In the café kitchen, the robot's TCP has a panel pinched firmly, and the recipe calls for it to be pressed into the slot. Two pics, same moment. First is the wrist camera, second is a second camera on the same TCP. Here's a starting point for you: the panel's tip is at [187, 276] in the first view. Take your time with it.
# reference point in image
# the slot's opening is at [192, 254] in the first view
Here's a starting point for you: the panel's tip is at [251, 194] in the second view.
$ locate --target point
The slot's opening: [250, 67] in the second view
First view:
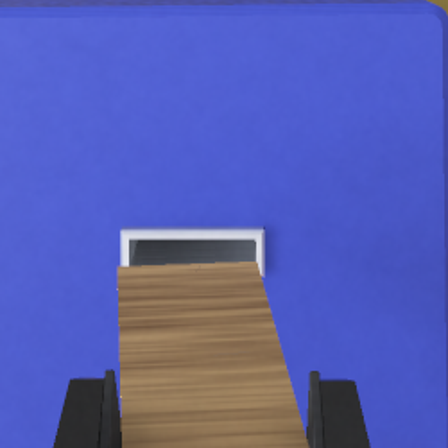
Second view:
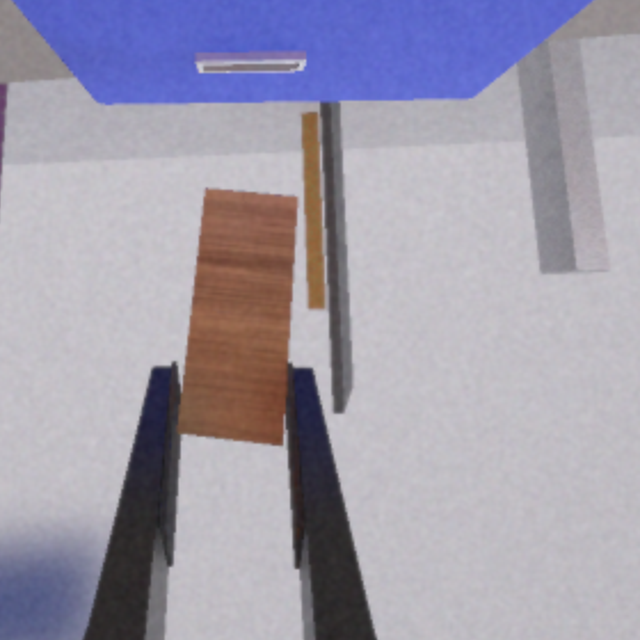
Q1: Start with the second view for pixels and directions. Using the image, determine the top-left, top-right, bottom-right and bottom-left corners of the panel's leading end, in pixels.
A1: [205, 187], [298, 196], [297, 201], [205, 192]
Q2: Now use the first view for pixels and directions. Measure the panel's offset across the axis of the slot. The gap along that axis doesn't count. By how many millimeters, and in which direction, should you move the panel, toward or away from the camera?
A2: 3.8 mm away from the camera
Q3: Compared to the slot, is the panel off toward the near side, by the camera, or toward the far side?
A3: Toward the near side, 3.8 mm.
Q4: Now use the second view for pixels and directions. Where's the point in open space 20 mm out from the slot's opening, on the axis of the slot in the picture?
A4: [252, 170]
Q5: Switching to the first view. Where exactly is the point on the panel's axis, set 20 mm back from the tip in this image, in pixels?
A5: [199, 358]
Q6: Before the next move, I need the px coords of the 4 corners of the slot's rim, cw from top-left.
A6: [128, 239], [255, 239], [256, 268], [129, 268]
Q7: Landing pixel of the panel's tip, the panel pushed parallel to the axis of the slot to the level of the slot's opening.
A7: [193, 227]
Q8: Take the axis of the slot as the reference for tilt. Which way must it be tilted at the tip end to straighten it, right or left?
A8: right
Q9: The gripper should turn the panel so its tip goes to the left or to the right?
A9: So the tip goes to the right.
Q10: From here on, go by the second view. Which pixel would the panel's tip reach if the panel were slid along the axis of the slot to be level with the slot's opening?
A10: [249, 73]
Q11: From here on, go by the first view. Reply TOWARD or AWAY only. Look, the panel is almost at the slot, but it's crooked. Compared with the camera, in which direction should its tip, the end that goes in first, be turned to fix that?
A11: AWAY
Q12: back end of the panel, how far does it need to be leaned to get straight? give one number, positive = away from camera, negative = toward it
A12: -9°
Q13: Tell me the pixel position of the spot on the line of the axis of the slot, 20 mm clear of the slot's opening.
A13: [187, 297]
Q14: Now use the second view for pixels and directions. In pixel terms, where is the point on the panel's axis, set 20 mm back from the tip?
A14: [241, 302]
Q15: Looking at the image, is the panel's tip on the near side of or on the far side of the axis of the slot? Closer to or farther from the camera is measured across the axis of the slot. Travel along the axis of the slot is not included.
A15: Far side
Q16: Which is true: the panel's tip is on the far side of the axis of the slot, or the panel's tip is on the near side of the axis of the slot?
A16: Far side
